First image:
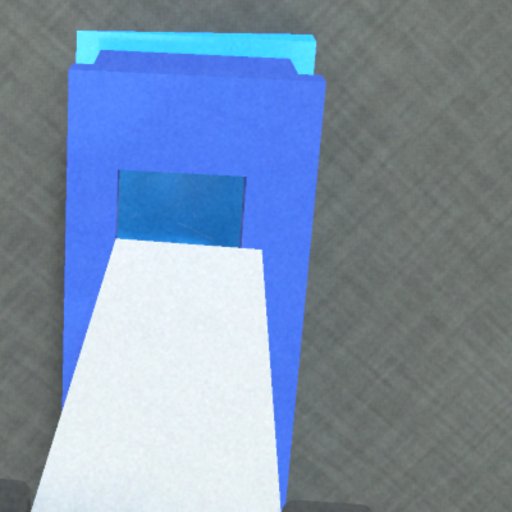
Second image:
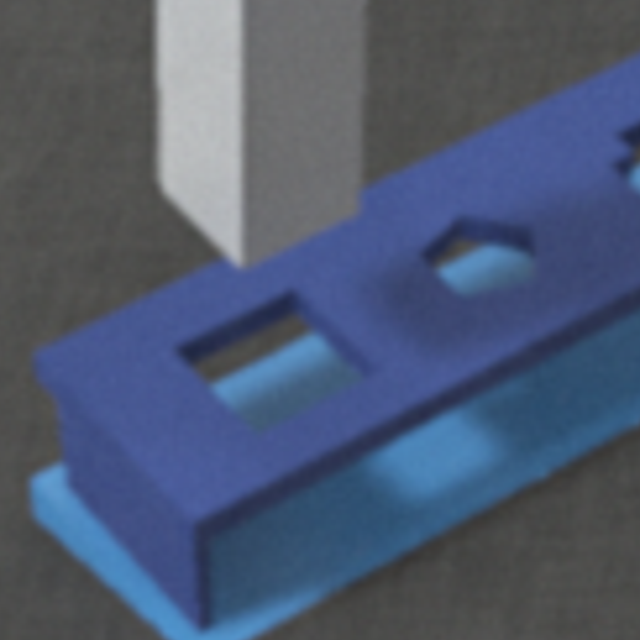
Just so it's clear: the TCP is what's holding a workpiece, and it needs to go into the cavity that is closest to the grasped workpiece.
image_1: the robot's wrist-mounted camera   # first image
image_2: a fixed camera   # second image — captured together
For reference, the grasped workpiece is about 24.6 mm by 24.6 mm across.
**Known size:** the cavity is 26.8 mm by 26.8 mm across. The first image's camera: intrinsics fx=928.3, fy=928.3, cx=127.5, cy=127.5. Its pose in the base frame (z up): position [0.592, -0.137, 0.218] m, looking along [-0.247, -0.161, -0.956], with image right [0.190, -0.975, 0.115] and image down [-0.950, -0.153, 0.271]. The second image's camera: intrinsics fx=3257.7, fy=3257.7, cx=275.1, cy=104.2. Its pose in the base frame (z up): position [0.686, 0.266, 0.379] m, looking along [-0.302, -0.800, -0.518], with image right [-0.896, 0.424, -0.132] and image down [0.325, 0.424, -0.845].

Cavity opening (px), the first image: [178, 233]
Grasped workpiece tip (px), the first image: [184, 309]
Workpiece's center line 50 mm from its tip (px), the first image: [163, 499]
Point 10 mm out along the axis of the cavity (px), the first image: [178, 251]
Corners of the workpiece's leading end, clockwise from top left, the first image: [116, 238], [261, 249], [251, 378], [111, 366]
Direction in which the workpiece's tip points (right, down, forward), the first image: [0.11, -0.27, 0.96]
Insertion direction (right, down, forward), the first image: [0.06, -0.27, 0.96]
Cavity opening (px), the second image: [276, 359]
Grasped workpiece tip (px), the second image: [260, 201]
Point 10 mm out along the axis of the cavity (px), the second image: [274, 319]
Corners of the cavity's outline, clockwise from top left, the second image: [173, 348], [294, 287], [380, 370], [257, 434]
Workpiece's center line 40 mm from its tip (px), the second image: [260, 24]
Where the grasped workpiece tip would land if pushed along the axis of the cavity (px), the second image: [267, 357]
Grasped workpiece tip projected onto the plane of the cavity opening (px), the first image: [185, 228]

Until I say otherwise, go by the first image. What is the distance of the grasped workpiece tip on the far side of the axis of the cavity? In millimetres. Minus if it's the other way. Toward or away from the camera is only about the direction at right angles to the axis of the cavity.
-1.0

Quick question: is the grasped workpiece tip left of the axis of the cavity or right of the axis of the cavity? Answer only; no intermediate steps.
Right

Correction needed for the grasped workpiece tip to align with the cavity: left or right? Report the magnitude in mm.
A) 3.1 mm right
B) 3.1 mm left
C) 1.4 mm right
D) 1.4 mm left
D

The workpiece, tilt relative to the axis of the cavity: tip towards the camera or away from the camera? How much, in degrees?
0°
